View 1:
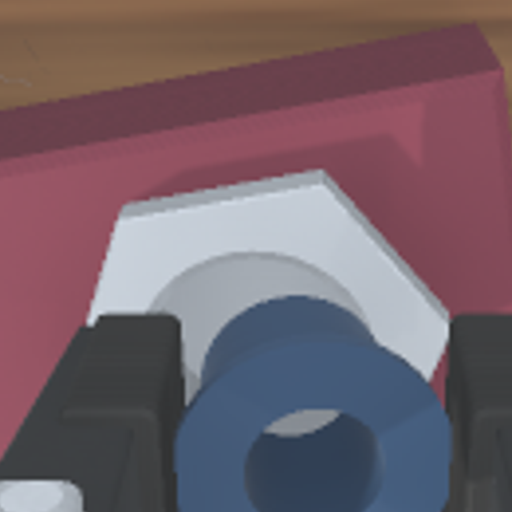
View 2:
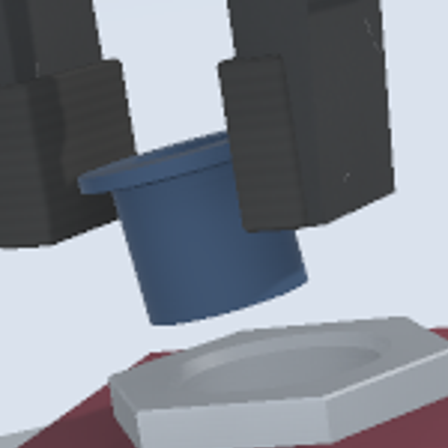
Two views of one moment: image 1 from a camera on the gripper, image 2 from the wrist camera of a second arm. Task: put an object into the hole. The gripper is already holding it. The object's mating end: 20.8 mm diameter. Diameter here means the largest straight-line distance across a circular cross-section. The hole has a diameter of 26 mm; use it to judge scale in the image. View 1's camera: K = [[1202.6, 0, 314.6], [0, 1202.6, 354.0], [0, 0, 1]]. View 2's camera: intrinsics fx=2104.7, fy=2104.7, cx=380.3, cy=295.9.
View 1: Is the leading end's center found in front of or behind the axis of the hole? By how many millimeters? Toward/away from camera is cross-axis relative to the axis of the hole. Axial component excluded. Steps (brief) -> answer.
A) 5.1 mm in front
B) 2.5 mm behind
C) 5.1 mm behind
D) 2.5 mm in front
View 1: leading end at (293, 380), hole at (256, 364)
View 2: leading end at (229, 300), hole at (279, 360)
Let g be the gap along the axis, d the offset away from view 1's camera, and s the offset to the right in view 1
s ≈ 4.4 mm
In view 1 it looks 1.5 mm out along the axis: 0.45 g + 0.89 d - 0.03 s = 1.5
In view 2 it looks 8.5 mm out along the axis: 0.98 g + 0.18 d + 0.12 s = 8.5
Solving: g = 8.6 mm, d = -2.5 mm
Answer: D
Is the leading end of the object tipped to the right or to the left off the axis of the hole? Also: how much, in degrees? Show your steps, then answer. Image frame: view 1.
Leading end at (293, 380)
20 mm back along its center line: (314, 471)
If it were straight, that would be at (289, 475)
The difference has a component of 24.7 px to the right
At about 10.2 px/mm, that's 24.7 / 10.2 = 2.4 mm
Its rear end leans asin(2.4 / 20) = 7° that way, so its leading end points to the left
Answer: Left, 7°
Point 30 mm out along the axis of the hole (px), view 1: (242, 502)
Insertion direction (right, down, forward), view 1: [0.00, -0.44, 0.90]
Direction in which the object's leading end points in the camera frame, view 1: [-0.12, -0.42, 0.90]
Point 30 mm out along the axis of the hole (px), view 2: (242, 129)
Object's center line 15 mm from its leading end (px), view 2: (196, 187)
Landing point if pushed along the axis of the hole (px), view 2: (240, 366)
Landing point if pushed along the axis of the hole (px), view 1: (294, 347)
